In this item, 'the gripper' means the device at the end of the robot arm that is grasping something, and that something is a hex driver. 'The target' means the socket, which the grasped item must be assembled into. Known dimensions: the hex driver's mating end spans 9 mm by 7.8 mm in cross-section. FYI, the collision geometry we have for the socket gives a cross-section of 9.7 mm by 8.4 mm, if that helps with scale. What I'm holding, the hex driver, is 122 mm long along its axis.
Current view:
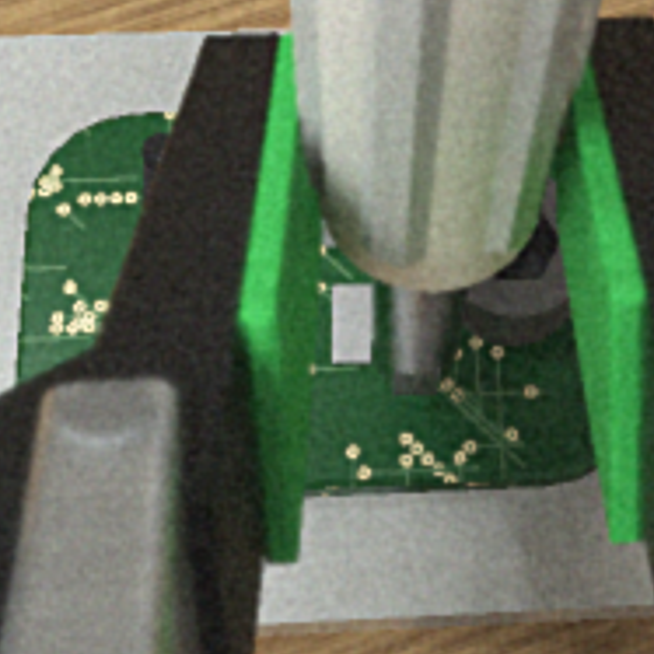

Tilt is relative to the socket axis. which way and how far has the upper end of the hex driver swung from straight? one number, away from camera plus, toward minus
+3°
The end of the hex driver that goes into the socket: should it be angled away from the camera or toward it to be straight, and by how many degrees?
Away from the camera, 3°
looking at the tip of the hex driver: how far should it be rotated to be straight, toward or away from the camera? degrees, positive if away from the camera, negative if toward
+3°
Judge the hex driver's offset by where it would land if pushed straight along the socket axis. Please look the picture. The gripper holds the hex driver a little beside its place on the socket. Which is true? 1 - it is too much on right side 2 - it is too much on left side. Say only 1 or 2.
2
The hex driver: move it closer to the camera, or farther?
Farther
